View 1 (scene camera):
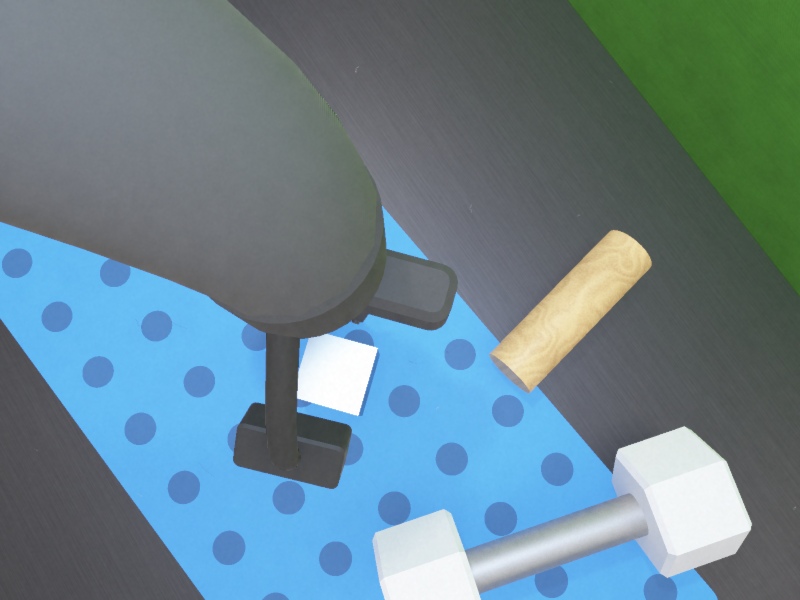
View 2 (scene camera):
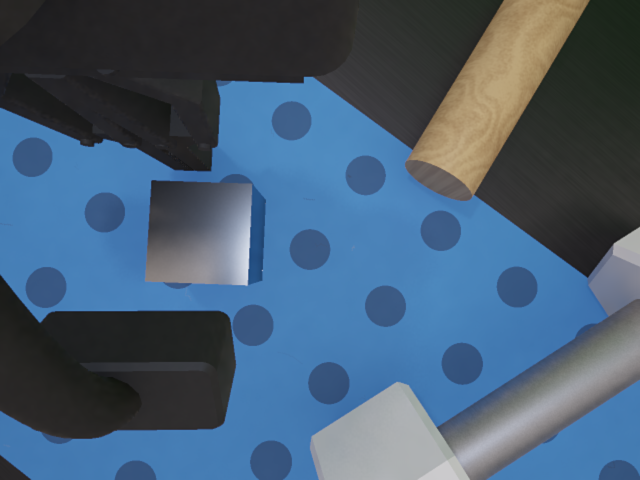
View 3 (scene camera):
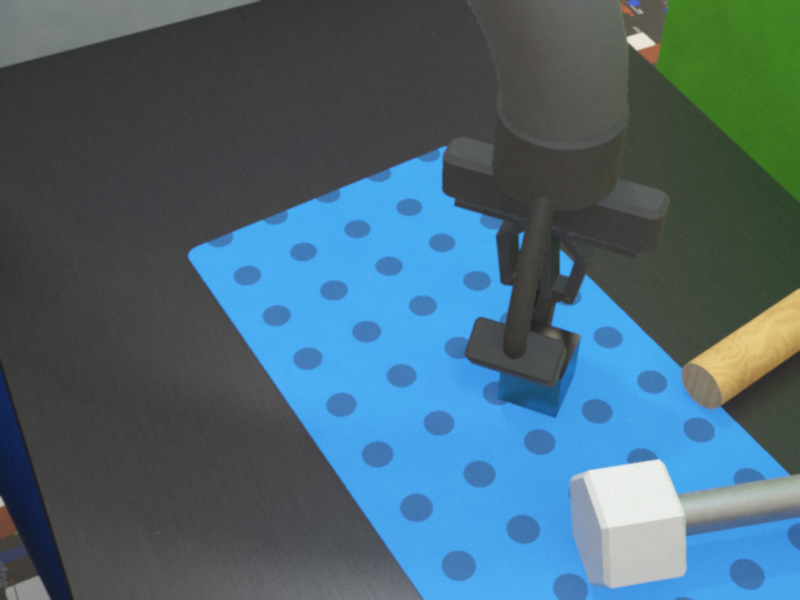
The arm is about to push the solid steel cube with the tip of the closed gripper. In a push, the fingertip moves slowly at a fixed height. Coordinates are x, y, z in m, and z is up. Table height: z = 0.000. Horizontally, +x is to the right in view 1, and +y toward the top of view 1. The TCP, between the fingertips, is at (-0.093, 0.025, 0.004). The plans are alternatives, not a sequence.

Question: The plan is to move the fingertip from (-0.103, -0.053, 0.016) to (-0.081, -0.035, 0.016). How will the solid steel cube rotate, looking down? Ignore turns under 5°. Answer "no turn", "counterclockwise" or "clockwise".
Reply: counterclockwise

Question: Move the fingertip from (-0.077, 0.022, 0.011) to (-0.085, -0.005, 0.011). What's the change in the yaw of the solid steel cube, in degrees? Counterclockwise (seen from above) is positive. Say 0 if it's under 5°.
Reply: 0

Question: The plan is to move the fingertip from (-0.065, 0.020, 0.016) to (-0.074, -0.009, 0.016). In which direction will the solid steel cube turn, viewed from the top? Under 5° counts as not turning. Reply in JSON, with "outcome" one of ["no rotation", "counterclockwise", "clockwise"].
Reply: {"outcome": "clockwise"}

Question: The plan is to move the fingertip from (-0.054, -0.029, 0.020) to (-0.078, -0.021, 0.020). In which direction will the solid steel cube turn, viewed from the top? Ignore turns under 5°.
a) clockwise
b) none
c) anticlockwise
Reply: b

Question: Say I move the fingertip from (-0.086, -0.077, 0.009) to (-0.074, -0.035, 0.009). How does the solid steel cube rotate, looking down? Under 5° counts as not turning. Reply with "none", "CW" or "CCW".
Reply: CCW

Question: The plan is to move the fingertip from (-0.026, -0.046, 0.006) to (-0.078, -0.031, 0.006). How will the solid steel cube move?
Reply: It slides, and turns clockwise by about 5° (seen from above).
